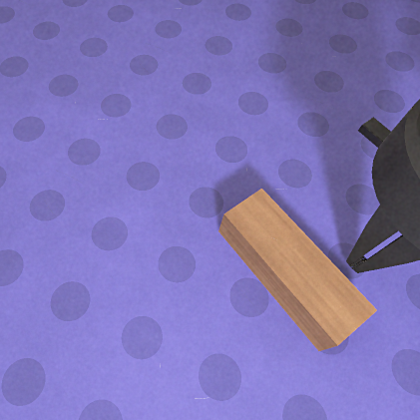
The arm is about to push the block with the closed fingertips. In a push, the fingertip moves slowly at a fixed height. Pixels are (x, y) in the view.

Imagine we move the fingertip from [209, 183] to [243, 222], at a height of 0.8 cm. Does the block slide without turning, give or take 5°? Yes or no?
Yes
